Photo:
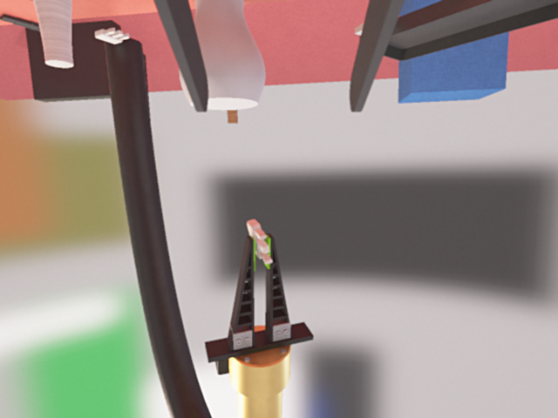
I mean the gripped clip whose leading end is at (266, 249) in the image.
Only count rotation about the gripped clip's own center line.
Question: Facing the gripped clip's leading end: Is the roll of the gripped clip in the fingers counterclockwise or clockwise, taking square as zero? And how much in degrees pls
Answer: Counterclockwise, 13°
